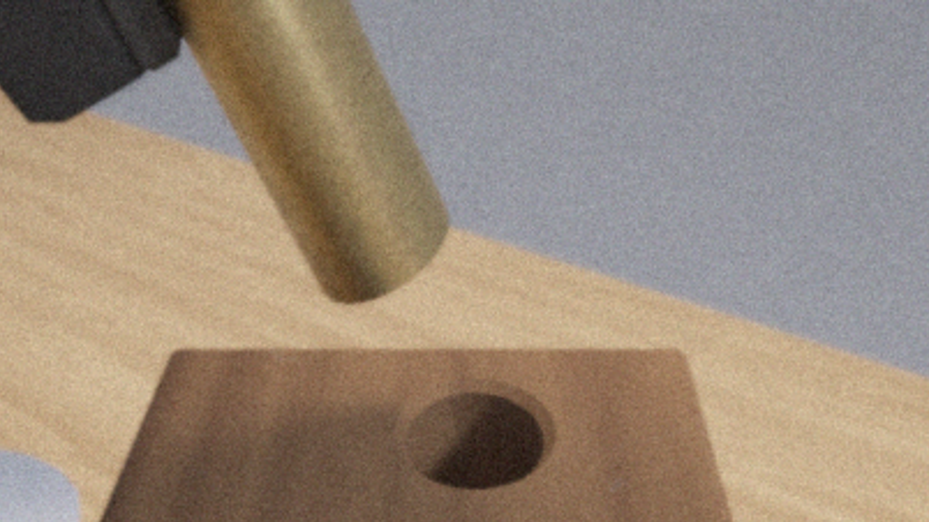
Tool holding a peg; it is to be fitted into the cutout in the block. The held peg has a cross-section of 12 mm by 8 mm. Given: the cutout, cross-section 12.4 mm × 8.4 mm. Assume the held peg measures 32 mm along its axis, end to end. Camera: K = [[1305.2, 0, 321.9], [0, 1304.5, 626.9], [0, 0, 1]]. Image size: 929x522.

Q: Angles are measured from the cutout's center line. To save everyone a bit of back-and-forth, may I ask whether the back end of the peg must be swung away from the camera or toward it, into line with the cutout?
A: Away

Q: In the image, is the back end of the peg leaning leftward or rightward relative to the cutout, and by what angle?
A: Leftward, 24°

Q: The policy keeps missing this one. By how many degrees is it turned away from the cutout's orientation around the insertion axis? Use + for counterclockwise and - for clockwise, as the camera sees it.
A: 5°

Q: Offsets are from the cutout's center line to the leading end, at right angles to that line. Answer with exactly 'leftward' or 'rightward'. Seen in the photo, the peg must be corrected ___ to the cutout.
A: rightward

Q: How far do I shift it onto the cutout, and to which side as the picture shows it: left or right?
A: 5 mm to the right
